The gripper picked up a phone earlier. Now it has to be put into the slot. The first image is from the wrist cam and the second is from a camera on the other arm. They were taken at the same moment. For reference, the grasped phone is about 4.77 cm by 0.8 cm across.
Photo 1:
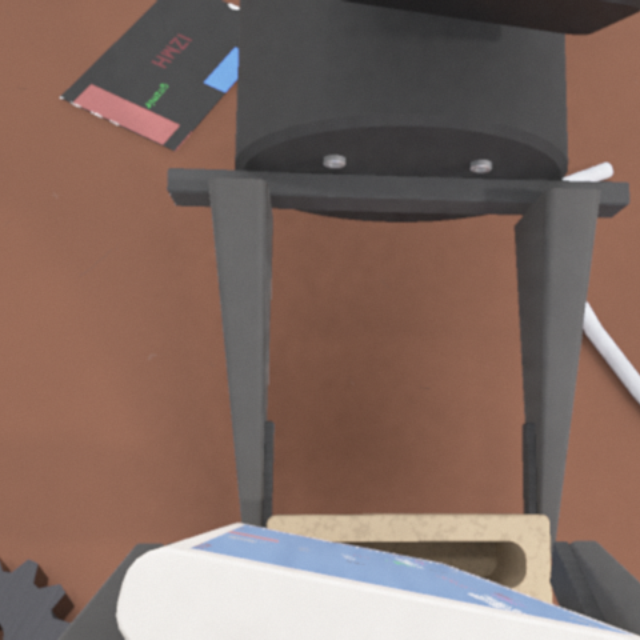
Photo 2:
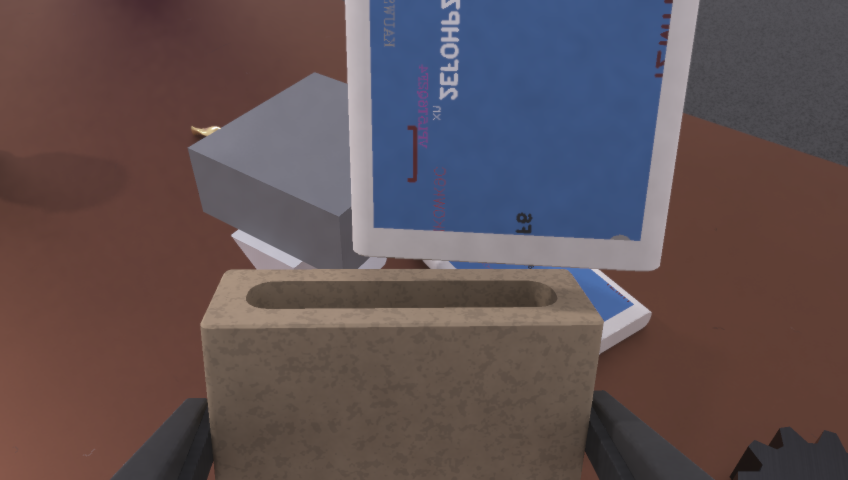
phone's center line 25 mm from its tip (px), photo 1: [346, 572]
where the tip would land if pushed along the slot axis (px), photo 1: [337, 561]
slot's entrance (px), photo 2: [404, 293]
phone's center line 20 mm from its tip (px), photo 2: [510, 129]
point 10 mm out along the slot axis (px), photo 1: [416, 568]
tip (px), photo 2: [502, 254]
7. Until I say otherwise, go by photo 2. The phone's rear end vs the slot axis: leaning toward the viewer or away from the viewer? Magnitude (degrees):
0°
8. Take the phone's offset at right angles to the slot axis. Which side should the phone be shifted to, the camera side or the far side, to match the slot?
The camera side, 1 mm.
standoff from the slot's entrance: 0.007 m
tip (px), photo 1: [338, 563]
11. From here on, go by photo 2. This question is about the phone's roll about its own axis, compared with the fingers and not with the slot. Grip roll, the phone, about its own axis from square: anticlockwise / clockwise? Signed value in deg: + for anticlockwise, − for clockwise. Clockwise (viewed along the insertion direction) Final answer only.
-11
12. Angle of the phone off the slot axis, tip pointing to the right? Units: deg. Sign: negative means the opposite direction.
1
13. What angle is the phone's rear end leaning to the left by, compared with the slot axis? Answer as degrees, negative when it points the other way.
1
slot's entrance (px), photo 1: [410, 565]
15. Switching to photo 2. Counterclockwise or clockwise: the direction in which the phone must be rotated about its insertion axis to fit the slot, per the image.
counterclockwise
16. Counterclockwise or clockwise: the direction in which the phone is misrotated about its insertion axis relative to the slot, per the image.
clockwise
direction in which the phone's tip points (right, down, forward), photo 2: [-0.01, 0.93, 0.37]
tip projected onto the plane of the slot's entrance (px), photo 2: [499, 295]
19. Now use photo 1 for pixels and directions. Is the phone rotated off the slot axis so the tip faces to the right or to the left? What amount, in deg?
left, 1°
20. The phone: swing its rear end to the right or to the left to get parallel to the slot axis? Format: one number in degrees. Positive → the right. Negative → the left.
-1
